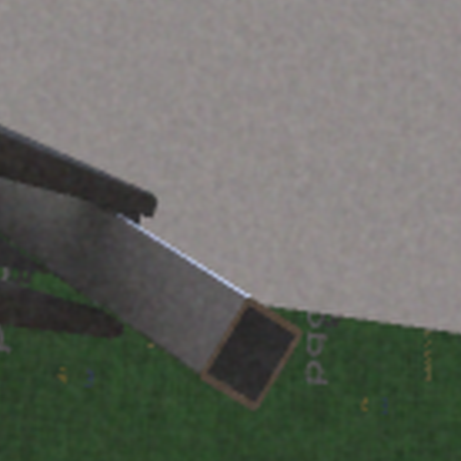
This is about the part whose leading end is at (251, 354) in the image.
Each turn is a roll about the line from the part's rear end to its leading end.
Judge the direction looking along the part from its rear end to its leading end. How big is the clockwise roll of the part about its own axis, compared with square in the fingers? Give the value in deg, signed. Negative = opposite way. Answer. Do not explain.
-22
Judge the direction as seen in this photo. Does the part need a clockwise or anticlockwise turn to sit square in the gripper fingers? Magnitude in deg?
Anticlockwise, 22 degrees
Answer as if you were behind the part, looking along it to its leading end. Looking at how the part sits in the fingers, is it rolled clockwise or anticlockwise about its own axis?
Anticlockwise
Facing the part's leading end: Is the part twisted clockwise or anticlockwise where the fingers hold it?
Clockwise
